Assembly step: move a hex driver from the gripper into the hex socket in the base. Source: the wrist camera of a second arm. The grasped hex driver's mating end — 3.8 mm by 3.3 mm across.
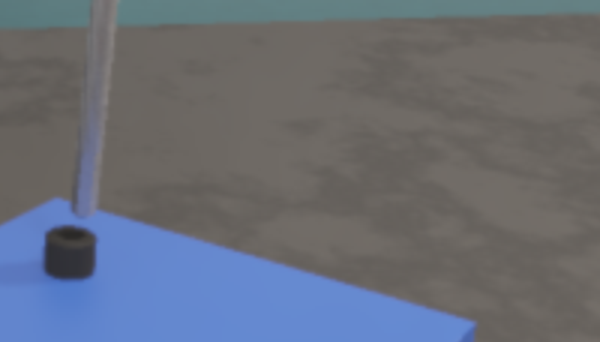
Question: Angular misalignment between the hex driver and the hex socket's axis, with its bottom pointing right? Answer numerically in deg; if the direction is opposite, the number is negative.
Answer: -2

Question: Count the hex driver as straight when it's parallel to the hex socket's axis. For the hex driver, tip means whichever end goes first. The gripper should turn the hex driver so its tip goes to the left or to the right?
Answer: So the tip goes to the right.

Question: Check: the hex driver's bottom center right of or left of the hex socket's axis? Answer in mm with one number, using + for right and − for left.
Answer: 2

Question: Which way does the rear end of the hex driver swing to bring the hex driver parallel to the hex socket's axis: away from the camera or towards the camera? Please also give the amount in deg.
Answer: Towards, 1°

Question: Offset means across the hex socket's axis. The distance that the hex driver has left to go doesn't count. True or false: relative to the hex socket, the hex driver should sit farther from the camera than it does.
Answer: False

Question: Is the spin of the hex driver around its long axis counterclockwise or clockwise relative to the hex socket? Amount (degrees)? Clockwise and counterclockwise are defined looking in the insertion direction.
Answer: Unclear from this view: somewhere between 16° clockwise and 38° counterclockwise. A closer look or another angle would help.

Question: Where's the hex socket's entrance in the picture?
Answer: (71, 234)

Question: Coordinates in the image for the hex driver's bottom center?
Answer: (83, 213)

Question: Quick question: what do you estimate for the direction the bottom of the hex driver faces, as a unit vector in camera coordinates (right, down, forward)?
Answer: [-0.09, 0.97, 0.21]

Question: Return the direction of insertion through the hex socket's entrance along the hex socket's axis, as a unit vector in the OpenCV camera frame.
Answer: [-0.05, 0.97, 0.23]

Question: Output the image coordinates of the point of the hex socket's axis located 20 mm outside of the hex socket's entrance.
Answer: (78, 103)

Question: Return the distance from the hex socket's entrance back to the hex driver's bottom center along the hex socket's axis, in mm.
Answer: 2 mm

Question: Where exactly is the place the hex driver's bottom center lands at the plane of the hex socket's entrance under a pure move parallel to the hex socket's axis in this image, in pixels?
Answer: (82, 228)

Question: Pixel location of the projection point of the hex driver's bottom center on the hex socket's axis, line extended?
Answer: (71, 219)

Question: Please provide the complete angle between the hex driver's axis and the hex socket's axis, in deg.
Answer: 3°
